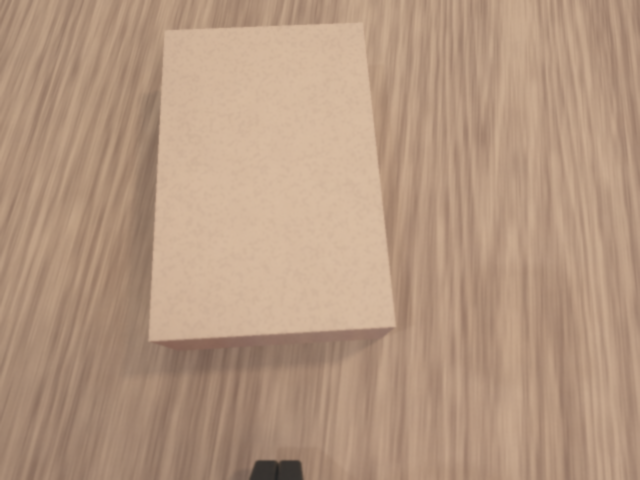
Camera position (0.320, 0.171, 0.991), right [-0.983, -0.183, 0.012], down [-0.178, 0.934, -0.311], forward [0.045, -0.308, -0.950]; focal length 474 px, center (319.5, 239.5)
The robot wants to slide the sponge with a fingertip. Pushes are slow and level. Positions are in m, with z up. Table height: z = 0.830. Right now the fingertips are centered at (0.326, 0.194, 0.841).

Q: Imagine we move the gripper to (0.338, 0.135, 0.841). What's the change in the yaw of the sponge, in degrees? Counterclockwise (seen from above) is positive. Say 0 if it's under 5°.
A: 0

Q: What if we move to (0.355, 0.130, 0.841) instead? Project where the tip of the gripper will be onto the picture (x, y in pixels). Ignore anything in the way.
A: (231, 246)

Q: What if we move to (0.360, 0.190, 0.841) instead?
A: (168, 437)
